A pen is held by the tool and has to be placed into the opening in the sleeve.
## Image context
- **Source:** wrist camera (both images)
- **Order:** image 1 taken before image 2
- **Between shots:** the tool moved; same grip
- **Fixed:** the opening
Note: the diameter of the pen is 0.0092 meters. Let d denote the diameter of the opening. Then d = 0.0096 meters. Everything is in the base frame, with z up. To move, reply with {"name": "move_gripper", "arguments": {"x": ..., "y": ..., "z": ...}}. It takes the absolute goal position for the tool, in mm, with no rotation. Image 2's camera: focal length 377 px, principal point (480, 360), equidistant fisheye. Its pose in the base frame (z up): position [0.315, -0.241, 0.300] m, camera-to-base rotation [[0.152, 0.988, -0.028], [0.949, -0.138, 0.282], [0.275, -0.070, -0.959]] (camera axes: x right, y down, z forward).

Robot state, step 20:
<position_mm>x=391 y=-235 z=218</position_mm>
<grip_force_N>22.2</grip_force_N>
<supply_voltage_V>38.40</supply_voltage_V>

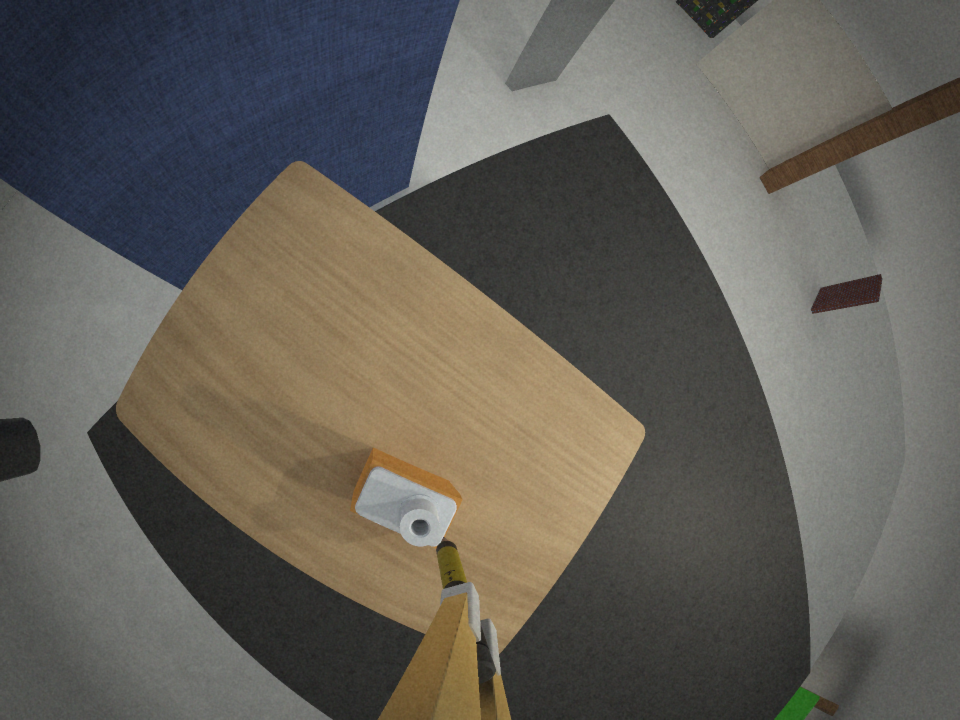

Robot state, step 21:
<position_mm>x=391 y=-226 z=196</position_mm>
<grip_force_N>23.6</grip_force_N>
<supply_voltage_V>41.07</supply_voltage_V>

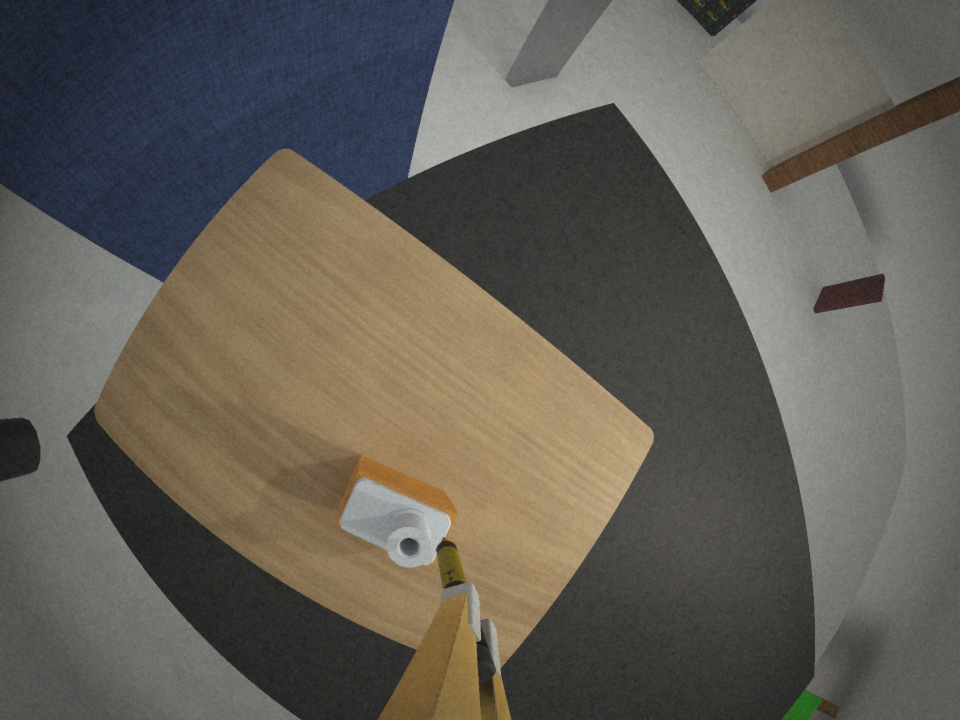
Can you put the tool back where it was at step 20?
{"name": "move_gripper", "arguments": {"x": 391, "y": -235, "z": 218}}
